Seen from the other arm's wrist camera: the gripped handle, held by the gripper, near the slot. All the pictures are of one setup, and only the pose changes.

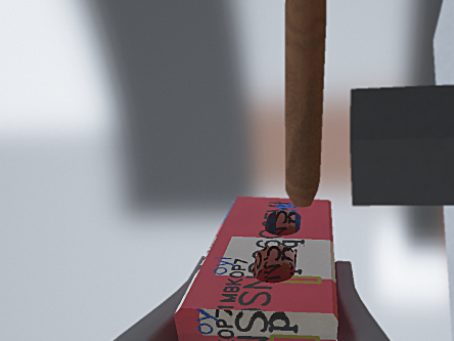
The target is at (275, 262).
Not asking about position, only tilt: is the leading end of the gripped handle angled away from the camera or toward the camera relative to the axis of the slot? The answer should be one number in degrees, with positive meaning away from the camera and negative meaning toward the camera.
-2.7
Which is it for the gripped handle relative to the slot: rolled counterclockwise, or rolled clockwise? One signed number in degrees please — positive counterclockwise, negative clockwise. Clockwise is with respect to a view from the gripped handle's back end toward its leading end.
-3.8
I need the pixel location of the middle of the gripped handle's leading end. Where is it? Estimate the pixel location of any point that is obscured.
(303, 200)
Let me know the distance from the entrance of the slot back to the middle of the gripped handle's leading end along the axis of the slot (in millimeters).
23 mm

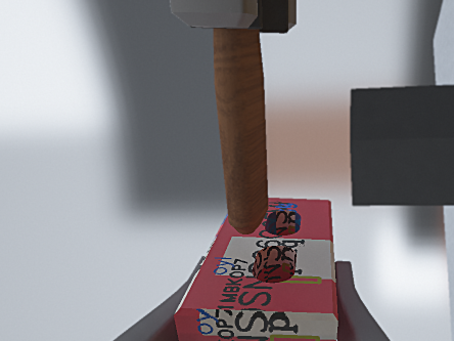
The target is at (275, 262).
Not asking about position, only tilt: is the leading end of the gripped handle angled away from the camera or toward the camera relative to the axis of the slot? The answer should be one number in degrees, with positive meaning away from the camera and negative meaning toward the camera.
3.2
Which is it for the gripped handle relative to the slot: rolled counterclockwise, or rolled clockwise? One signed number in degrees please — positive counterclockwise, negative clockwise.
-16.0
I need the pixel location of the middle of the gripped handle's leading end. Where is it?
(250, 226)
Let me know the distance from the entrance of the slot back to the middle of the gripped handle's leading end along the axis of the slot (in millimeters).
11 mm

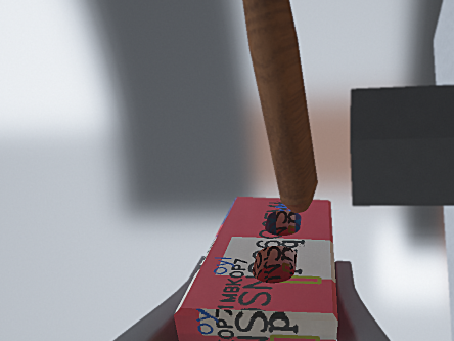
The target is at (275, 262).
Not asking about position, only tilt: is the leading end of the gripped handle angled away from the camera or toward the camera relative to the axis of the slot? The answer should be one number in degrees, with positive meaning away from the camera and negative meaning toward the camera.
2.7
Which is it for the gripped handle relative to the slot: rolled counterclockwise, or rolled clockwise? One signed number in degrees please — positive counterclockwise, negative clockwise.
-15.0
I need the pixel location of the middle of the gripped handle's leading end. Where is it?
(302, 204)
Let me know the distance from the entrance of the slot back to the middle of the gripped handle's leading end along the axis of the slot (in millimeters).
19 mm

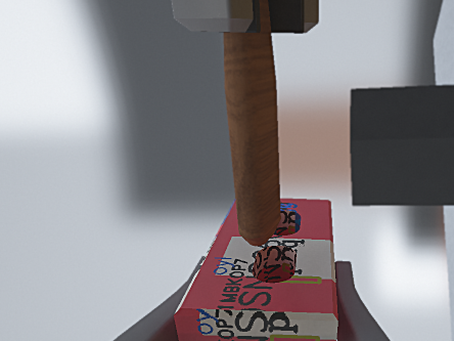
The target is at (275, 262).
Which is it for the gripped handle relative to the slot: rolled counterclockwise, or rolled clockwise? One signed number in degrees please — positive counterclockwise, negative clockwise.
-18.4
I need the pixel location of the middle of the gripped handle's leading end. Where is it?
(261, 237)
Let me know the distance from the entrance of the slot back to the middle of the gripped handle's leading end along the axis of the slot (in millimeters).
10 mm
